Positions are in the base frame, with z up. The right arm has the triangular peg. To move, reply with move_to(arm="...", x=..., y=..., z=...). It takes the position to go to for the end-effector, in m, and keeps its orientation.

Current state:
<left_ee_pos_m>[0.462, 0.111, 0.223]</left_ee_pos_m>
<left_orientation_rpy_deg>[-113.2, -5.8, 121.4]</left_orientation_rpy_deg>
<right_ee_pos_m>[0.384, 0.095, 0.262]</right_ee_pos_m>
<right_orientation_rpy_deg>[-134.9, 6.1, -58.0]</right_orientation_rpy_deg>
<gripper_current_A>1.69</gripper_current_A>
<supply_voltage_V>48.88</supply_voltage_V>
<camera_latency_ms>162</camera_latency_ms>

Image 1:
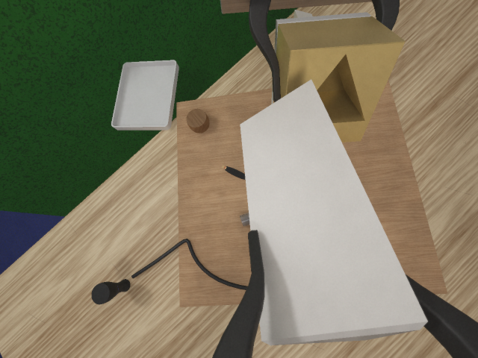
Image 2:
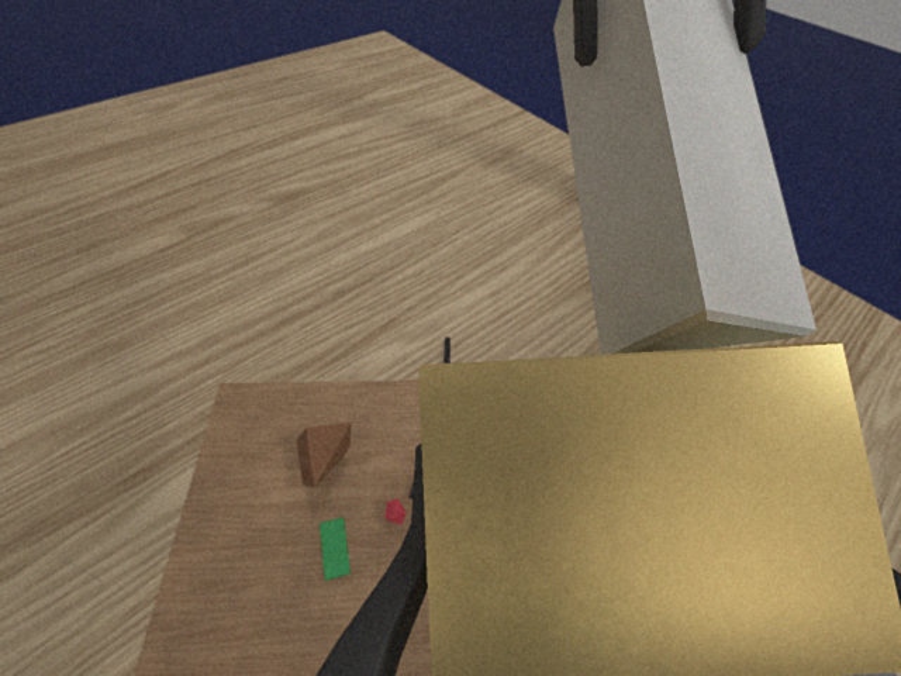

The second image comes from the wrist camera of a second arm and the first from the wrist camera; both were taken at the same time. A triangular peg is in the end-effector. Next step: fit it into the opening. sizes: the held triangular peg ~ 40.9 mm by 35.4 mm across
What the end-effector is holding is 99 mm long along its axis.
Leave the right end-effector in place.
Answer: move_to(arm="right", x=0.384, y=0.095, z=0.262)
